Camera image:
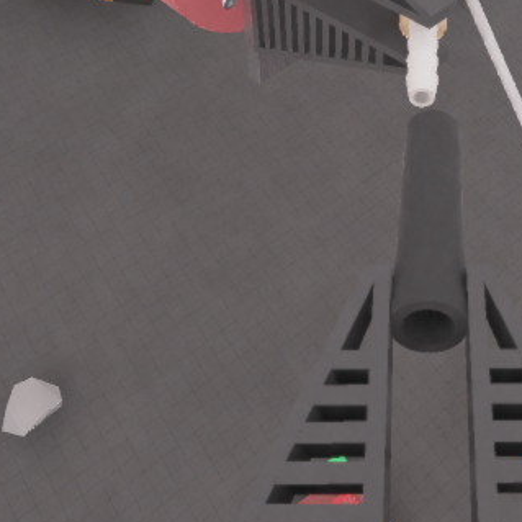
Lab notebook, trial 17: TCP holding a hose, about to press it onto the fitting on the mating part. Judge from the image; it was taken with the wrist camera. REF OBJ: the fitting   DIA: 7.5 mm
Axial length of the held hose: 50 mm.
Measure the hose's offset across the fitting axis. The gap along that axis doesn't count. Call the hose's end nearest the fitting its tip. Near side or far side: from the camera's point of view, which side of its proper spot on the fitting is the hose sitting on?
Near side

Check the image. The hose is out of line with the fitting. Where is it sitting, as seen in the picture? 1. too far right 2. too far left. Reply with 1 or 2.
1

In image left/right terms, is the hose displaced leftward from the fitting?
No

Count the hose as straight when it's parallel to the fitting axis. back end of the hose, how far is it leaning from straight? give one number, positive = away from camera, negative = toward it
-11°
